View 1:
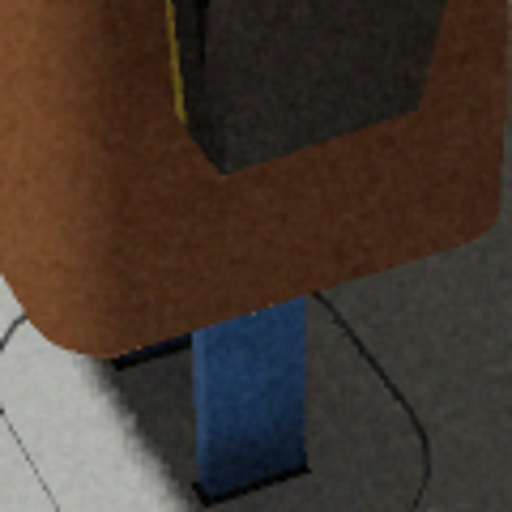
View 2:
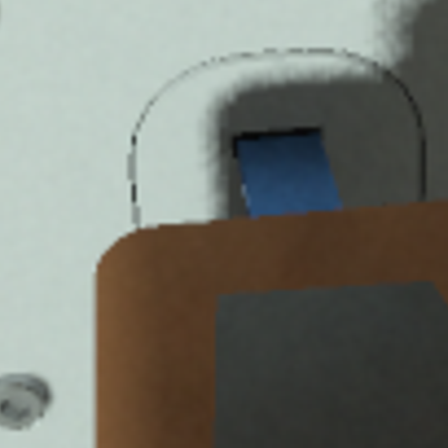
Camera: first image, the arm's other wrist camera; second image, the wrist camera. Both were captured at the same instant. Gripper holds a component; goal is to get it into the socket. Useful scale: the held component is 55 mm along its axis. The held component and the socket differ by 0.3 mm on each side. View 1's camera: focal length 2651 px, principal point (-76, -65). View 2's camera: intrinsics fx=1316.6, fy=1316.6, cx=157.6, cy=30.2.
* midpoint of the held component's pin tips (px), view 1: (205, 408)
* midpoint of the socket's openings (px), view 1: (204, 409)
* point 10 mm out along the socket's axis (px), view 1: (200, 285)
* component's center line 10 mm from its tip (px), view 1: (201, 283)
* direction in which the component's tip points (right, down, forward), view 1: [0.08, 0.83, 0.55]
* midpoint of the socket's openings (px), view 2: (280, 212)
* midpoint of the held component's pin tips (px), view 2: (281, 214)
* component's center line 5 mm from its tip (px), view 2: (289, 251)
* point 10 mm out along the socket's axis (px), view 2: (297, 289)
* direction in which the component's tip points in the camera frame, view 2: [-0.04, -0.43, 0.90]
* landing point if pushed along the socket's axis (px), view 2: (281, 213)
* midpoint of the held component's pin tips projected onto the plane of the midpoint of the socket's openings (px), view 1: (205, 410)

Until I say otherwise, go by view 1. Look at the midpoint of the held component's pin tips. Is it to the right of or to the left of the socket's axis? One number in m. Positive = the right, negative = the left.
0.0001
